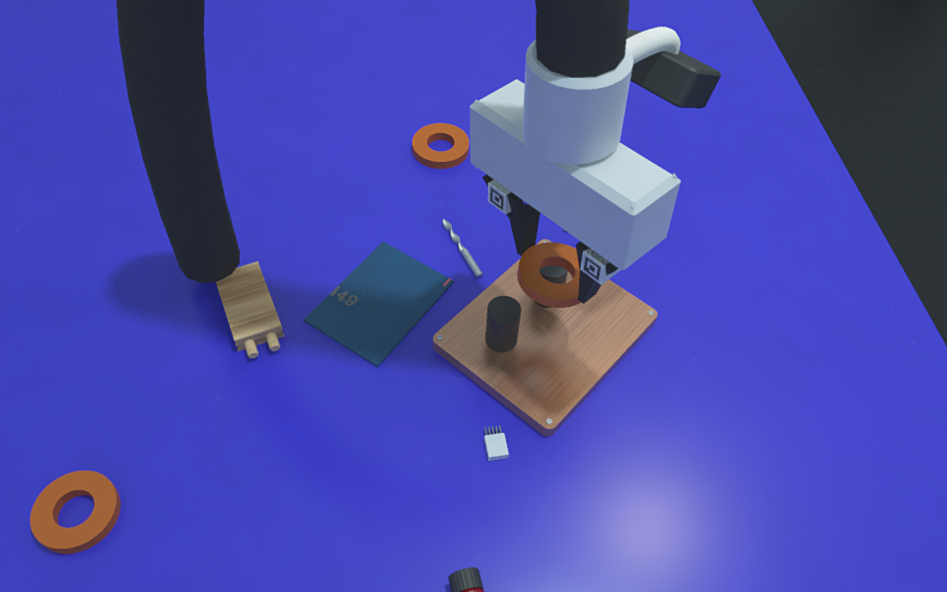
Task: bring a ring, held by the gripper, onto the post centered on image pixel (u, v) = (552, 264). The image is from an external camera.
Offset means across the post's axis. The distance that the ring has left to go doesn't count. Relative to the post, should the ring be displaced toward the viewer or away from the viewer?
Away from the viewer
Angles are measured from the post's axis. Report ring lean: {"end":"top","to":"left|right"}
{"end":"top","to":"right"}
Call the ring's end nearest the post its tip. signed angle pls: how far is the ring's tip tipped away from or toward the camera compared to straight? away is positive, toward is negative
-3.8°
